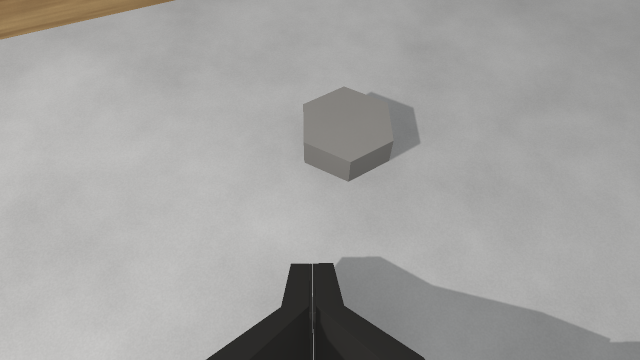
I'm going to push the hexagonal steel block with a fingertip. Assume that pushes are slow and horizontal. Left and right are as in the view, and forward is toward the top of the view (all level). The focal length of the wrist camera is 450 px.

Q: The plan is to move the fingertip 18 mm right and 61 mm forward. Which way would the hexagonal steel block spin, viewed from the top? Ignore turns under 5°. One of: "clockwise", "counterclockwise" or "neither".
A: counterclockwise
